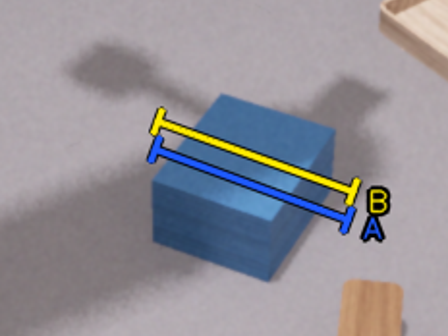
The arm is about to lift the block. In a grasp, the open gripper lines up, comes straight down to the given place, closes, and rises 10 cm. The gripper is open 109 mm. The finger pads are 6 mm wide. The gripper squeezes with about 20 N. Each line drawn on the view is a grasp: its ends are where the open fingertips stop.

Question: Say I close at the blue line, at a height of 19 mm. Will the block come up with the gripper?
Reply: Yes.
